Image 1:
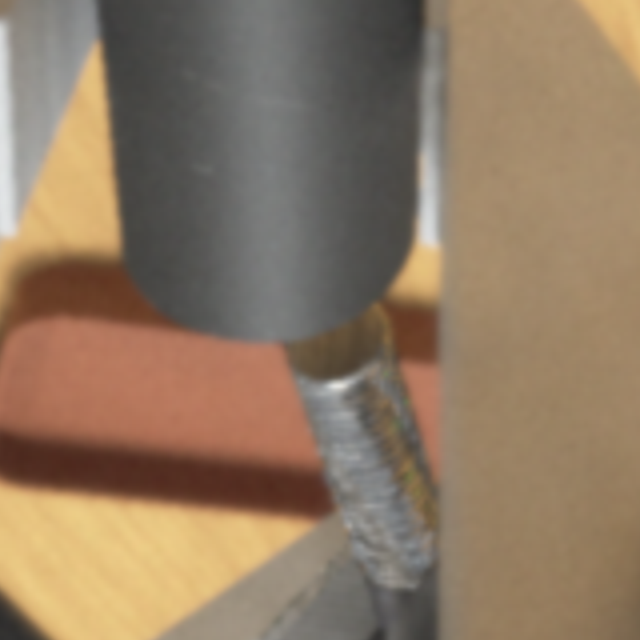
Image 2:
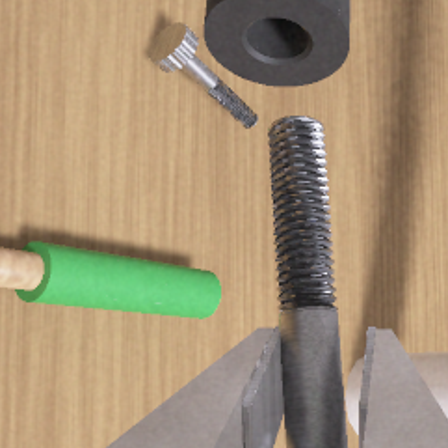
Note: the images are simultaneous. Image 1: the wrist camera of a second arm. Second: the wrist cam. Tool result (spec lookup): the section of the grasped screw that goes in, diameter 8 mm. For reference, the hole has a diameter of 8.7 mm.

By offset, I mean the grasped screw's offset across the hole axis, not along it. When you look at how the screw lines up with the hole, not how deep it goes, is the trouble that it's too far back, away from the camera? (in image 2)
Yes
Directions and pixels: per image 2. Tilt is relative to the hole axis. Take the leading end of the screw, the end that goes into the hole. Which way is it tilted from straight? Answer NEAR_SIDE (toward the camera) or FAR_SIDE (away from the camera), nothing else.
NEAR_SIDE
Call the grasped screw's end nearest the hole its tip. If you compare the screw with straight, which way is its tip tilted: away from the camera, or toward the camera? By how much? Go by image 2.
Toward the camera, 10 degrees
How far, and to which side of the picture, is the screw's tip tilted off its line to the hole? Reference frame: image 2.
6° to the left
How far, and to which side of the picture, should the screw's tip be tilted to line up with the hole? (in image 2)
6° to the right
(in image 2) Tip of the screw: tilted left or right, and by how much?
Left by 6°
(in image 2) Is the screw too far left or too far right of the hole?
right
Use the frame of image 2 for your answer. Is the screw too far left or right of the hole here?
right
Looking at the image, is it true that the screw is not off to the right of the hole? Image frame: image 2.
No
